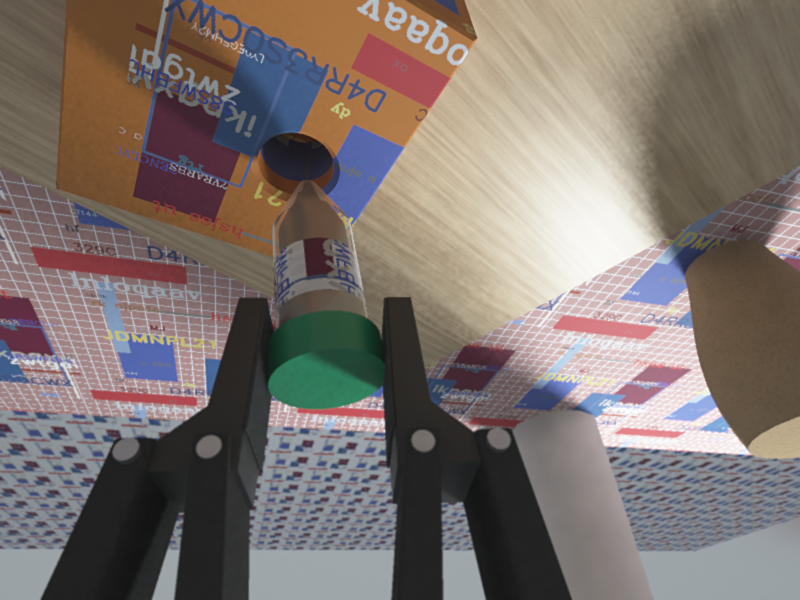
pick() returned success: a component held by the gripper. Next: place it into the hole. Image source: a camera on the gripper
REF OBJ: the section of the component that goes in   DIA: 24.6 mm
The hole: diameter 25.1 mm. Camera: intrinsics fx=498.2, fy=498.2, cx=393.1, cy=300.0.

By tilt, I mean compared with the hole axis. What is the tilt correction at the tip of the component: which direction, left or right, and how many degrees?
Right, 7°

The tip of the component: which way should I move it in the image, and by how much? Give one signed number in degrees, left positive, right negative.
-7°

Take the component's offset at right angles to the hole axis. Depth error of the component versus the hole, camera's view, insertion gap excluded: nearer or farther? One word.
farther

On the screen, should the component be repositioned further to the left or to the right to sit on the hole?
It should be repositioned further to the left.
